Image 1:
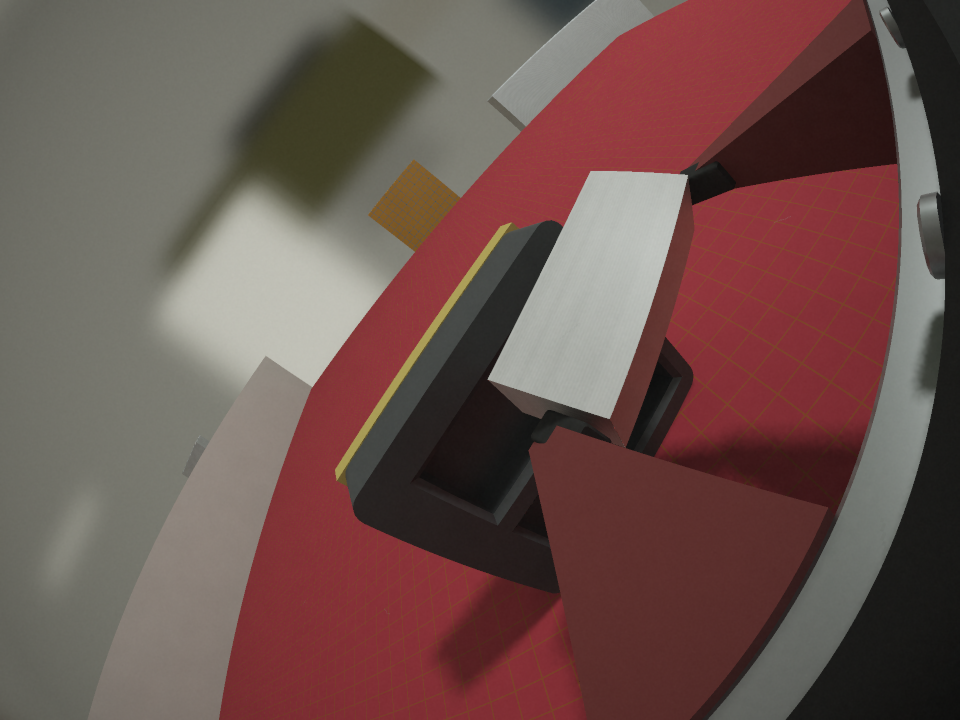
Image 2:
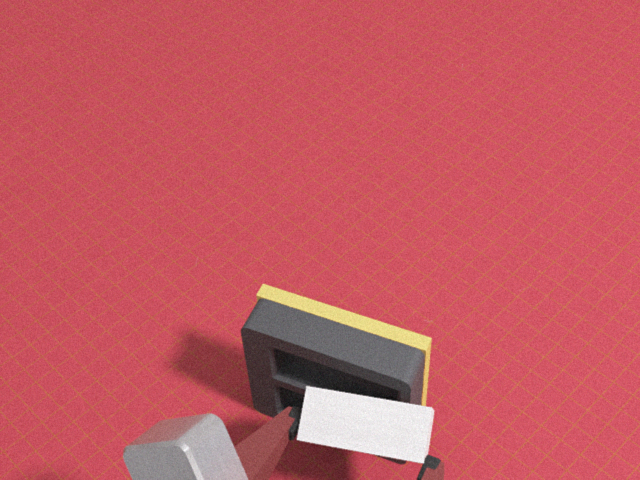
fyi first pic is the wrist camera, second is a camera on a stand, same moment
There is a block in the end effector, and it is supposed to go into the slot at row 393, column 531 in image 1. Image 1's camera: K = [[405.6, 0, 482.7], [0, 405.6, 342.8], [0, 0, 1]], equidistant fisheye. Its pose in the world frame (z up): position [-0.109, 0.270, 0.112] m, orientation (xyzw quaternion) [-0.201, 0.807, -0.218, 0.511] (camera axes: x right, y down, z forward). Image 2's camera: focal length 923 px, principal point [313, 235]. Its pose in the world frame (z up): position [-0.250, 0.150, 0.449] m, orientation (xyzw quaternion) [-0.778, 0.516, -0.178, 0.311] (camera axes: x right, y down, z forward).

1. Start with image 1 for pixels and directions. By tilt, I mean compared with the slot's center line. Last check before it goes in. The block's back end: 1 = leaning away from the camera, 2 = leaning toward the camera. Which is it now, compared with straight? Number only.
1

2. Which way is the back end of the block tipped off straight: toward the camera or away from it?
The back end is tipped away from the camera.

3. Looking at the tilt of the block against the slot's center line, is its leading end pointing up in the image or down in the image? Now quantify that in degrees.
3° up

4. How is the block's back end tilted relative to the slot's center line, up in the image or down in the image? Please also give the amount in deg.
3° down
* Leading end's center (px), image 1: [561, 283]
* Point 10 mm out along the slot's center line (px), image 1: [552, 402]
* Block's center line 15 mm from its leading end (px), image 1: [621, 293]
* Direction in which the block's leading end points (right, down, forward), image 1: [-0.78, -0.21, 0.59]
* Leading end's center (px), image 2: [370, 398]
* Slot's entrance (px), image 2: [333, 384]
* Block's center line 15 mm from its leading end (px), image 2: [365, 430]
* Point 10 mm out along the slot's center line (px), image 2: [325, 400]
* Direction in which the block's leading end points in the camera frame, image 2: [0.18, -0.96, 0.23]
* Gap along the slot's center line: 9 mm
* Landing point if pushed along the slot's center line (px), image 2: [377, 383]
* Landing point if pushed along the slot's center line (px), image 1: [540, 284]

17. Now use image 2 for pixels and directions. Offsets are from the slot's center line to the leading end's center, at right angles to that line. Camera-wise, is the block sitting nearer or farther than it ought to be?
nearer
